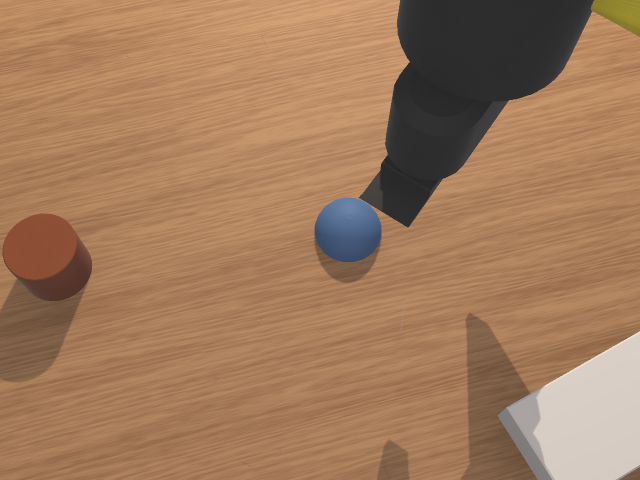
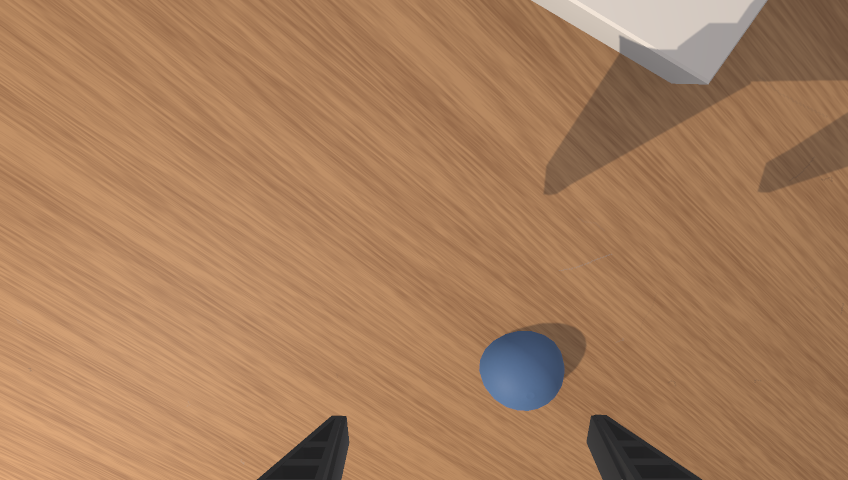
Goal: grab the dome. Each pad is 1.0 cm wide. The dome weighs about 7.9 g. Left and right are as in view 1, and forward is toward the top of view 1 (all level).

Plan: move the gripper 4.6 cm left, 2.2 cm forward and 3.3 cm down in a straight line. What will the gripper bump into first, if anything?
Nothing
